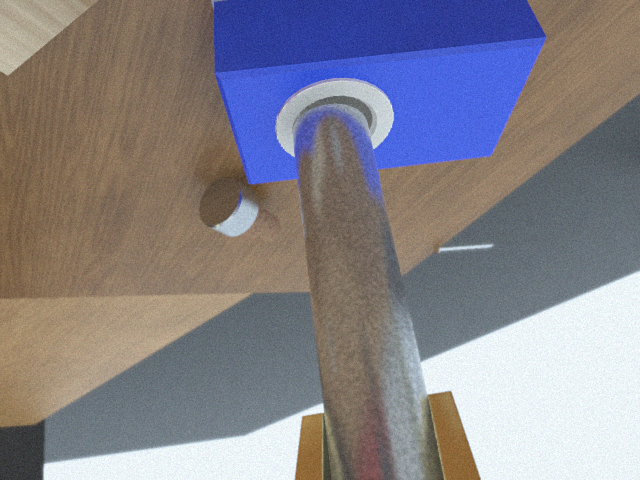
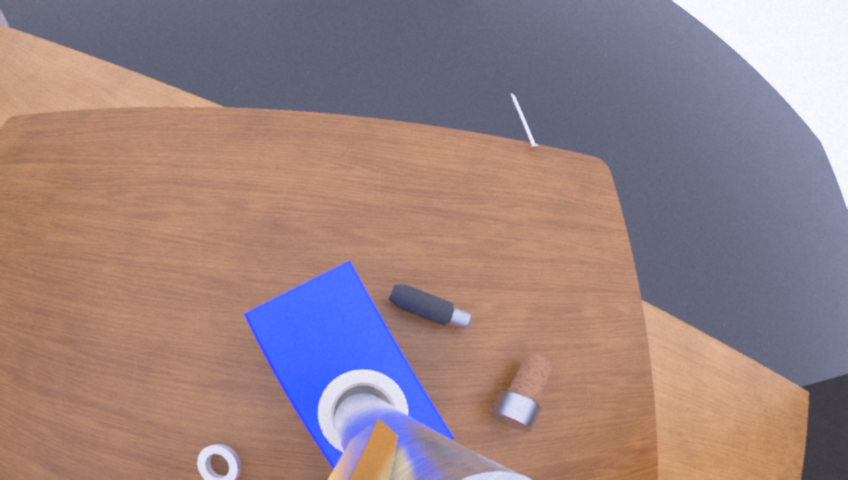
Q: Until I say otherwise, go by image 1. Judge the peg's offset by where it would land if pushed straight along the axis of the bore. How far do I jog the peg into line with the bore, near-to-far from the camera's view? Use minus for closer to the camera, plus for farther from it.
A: +2.4 mm

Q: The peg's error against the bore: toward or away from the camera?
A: Toward

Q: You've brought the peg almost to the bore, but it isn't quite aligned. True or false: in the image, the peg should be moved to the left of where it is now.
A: False
